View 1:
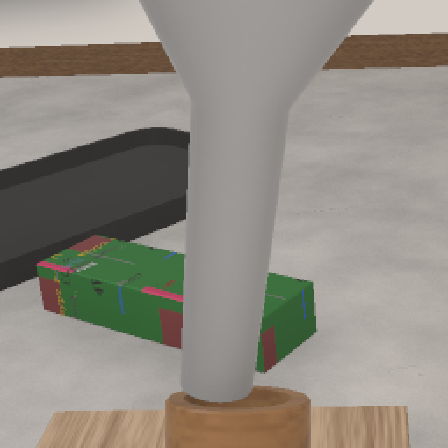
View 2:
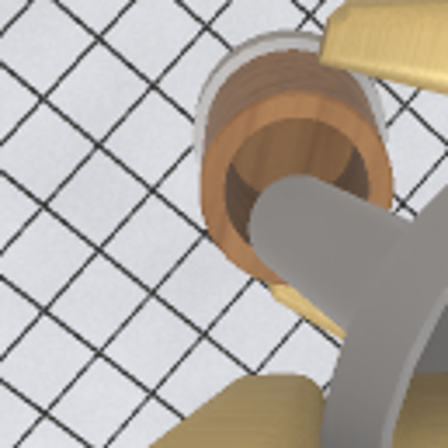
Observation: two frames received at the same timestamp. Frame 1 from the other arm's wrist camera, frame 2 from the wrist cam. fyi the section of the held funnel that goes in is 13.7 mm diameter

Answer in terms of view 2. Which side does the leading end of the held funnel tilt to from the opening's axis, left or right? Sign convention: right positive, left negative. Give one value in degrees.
-19
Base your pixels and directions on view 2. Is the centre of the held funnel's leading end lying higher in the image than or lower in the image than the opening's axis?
lower
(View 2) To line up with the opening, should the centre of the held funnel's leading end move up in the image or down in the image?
up
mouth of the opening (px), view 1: (238, 397)
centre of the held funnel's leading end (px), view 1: (216, 384)
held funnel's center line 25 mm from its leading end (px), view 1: (229, 228)
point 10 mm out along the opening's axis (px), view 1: (238, 331)
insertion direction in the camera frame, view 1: [0.00, 1.00, 0.00]
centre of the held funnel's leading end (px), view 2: (295, 223)
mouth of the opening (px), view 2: (297, 189)
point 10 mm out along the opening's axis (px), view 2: (299, 211)
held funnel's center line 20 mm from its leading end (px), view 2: (362, 266)
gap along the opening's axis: 0.002 m
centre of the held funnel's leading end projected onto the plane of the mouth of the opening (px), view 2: (294, 219)
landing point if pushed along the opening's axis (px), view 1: (216, 398)
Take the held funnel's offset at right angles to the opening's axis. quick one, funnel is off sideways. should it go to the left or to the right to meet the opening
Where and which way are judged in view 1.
to the right
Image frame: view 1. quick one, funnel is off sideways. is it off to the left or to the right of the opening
to the left
